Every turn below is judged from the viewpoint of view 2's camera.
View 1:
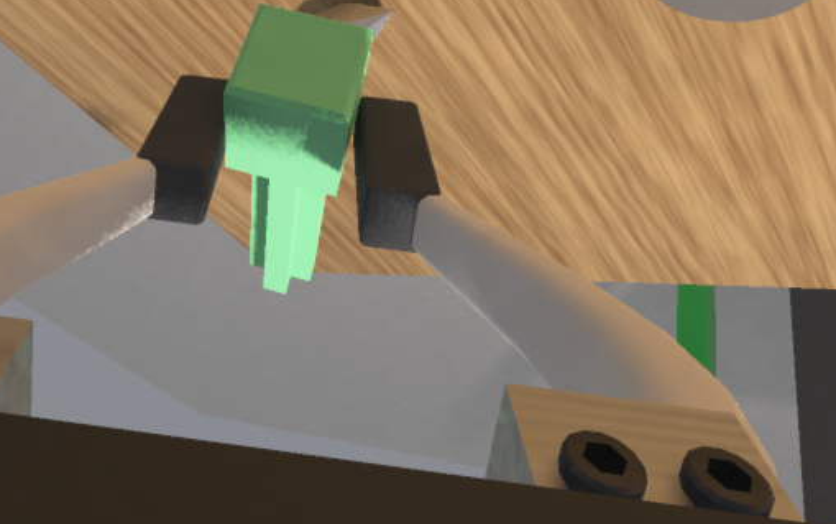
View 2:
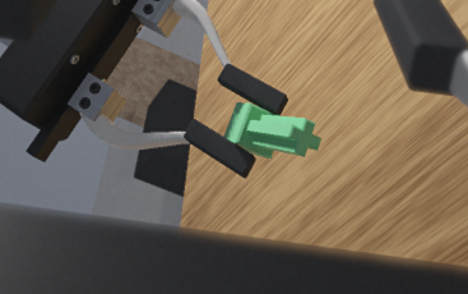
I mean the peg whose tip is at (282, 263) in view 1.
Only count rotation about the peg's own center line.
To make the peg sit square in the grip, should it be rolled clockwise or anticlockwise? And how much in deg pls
Clockwise, 9°

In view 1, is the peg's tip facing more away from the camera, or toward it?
Away

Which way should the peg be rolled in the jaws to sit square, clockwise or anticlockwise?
Clockwise
